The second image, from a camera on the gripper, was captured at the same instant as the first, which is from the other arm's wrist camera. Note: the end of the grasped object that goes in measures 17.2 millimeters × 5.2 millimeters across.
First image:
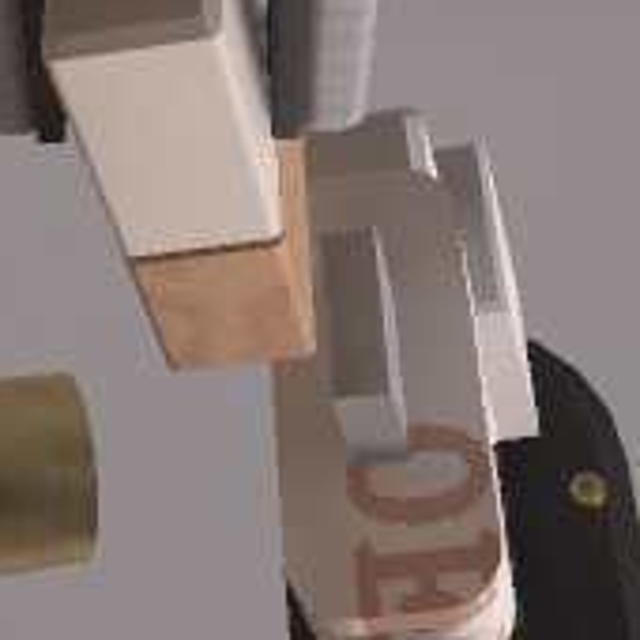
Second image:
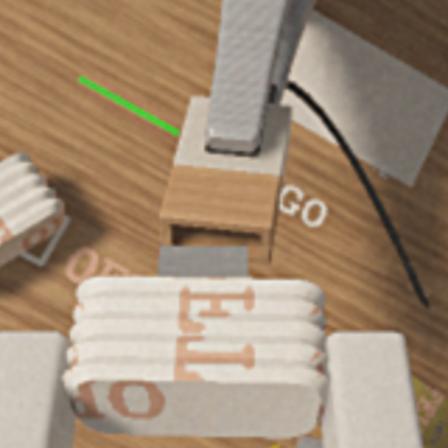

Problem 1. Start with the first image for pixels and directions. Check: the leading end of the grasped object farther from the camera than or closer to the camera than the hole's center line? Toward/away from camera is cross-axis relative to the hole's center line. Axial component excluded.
Closer

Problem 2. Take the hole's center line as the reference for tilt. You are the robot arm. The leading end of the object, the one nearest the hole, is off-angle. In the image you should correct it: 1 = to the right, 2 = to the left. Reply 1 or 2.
1

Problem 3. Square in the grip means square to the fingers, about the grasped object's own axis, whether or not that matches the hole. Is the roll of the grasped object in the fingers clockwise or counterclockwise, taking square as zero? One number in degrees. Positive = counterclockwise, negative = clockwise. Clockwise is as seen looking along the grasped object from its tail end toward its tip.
0.2

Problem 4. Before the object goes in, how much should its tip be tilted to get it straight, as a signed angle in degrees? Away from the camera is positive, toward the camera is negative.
+7.2°

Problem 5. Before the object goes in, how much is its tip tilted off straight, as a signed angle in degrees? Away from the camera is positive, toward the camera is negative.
-7.2°
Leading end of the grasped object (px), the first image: [354, 310]
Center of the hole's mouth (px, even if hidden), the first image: [239, 245]
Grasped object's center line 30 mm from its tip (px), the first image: [393, 438]
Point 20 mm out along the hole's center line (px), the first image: [279, 368]
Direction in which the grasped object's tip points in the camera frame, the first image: [-0.19, -0.56, -0.80]
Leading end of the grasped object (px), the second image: [204, 255]
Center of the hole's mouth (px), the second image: [215, 241]
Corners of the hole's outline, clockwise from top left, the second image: [169, 223], [261, 233], [260, 258], [171, 248]
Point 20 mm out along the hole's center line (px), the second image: [199, 314]
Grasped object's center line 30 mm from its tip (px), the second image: [198, 381]
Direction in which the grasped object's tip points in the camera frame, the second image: [0.03, -0.84, 0.54]
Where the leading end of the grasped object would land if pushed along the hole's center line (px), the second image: [214, 213]
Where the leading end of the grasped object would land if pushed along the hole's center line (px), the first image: [335, 235]
